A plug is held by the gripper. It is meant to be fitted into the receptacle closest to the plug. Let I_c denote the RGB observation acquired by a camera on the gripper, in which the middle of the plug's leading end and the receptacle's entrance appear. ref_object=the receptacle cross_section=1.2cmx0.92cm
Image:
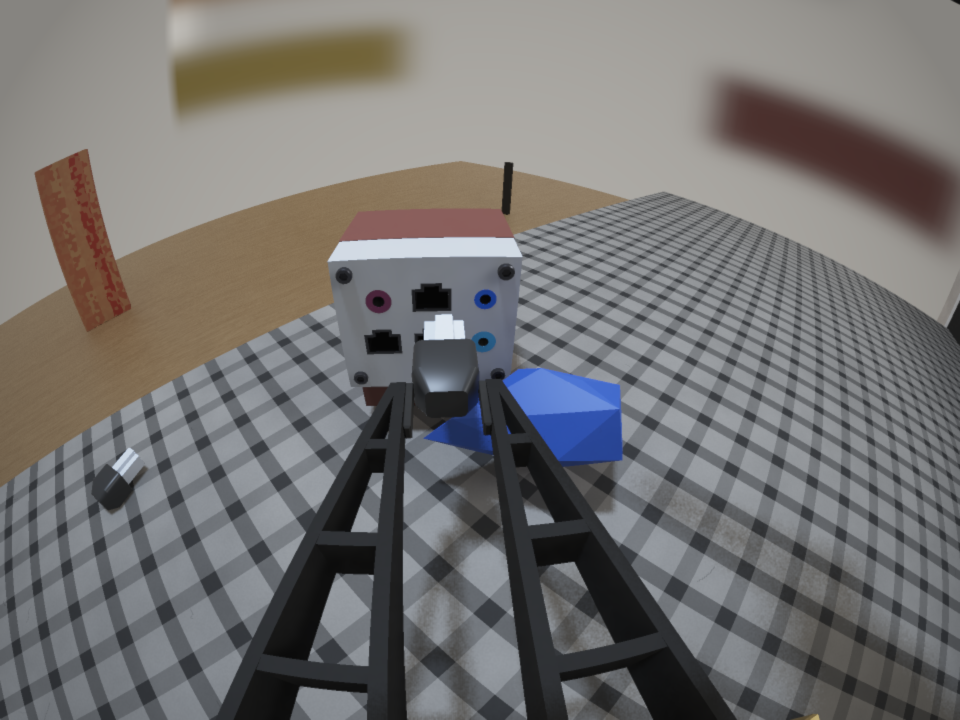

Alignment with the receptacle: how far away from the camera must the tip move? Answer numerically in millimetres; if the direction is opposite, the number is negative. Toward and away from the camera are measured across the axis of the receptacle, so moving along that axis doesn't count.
3.1
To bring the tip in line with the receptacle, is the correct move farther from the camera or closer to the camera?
farther
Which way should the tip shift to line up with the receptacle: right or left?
left
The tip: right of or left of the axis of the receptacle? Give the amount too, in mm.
right, 4.2 mm
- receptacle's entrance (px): [431, 300]
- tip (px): [444, 329]
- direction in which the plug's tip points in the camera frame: [-0.09, -0.61, 0.79]
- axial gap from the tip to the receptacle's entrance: 24.3 mm
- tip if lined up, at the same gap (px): [430, 338]
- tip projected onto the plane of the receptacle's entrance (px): [443, 292]
